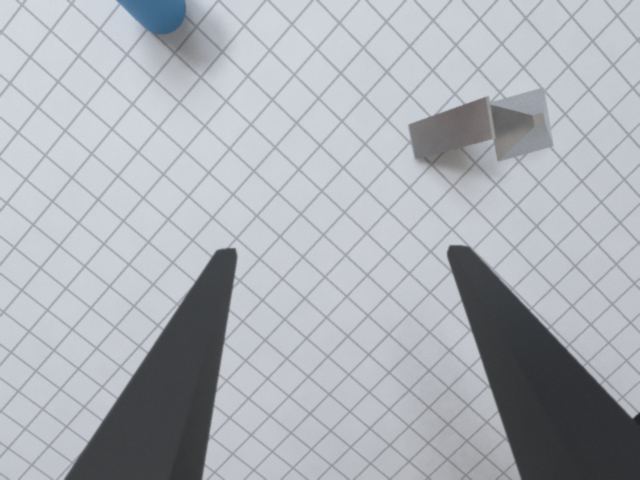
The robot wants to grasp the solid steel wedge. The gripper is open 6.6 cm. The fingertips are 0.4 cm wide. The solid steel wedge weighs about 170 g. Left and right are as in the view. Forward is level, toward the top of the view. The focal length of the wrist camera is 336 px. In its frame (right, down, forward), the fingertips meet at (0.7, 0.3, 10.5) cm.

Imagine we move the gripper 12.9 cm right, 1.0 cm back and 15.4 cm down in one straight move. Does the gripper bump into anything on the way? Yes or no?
Yes
